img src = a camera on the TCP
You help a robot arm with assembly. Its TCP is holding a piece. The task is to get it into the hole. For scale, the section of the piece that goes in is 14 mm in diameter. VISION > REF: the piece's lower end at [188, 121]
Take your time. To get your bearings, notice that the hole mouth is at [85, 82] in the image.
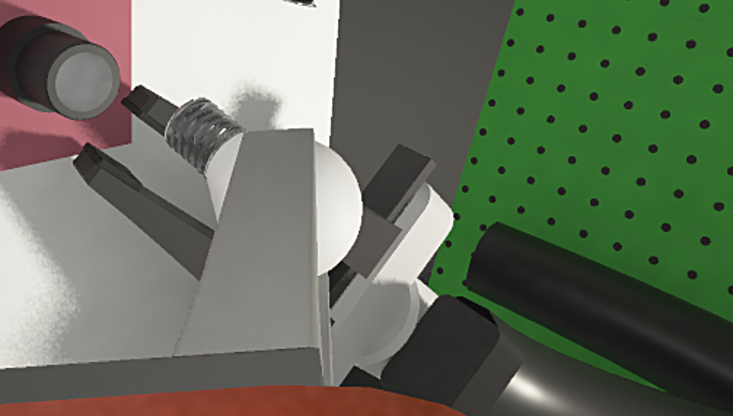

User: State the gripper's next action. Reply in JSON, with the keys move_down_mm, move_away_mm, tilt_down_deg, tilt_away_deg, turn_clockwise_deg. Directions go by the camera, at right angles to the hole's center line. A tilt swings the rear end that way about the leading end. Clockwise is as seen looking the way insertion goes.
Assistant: {"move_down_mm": 1.3, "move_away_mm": -0.9, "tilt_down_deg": -15, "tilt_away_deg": -15, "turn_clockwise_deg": 0}
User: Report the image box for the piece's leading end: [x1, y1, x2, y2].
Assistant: [163, 96, 211, 145]
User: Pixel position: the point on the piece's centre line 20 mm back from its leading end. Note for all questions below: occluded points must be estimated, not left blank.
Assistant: [250, 175]
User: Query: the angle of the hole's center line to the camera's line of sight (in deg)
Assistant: 33°
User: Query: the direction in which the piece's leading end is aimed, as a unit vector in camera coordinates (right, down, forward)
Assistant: [-0.75, -0.59, 0.31]
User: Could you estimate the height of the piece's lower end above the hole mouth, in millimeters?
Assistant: 39 mm
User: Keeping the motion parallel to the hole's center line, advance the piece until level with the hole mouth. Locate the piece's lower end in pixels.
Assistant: [90, 79]
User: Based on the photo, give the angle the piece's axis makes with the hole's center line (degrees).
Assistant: 21°
